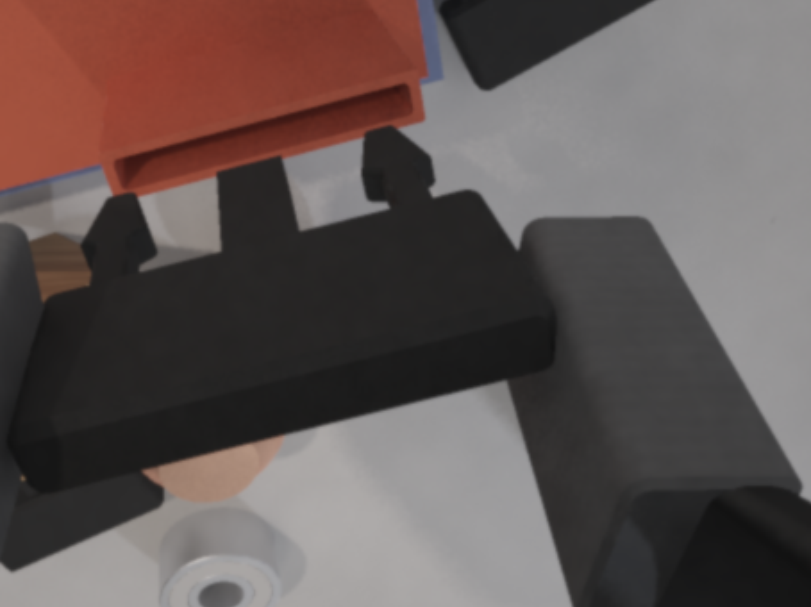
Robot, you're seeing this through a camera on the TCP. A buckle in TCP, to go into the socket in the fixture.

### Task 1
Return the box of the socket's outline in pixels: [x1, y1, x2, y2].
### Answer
[111, 81, 414, 191]
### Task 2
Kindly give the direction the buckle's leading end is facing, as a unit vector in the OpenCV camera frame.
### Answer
[-0.08, -0.41, 0.91]
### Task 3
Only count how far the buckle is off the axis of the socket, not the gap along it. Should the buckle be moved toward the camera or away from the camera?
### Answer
away from the camera
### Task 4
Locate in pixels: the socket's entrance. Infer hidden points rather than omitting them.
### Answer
(264, 137)
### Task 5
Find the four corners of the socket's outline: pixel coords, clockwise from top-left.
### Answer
(111, 160), (408, 81), (414, 114), (122, 191)
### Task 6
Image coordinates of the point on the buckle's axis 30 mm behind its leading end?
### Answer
(277, 349)
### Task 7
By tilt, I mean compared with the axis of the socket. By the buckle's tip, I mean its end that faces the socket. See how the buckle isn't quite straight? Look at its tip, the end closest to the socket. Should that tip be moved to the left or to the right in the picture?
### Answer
Left
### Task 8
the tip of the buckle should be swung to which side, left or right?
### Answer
left
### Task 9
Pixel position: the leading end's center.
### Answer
(253, 177)
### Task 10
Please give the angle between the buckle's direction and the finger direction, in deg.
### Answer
11.1°
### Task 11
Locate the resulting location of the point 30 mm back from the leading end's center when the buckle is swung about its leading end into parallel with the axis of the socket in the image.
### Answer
(291, 360)
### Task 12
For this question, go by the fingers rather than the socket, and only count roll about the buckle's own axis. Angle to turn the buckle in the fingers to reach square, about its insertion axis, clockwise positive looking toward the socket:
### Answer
+13.0°
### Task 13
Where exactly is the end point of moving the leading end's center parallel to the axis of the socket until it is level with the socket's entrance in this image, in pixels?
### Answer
(244, 135)
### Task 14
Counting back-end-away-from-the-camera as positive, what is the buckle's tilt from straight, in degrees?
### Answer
-2.7 degrees
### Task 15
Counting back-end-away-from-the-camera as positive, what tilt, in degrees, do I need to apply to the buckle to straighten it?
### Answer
2.7 degrees
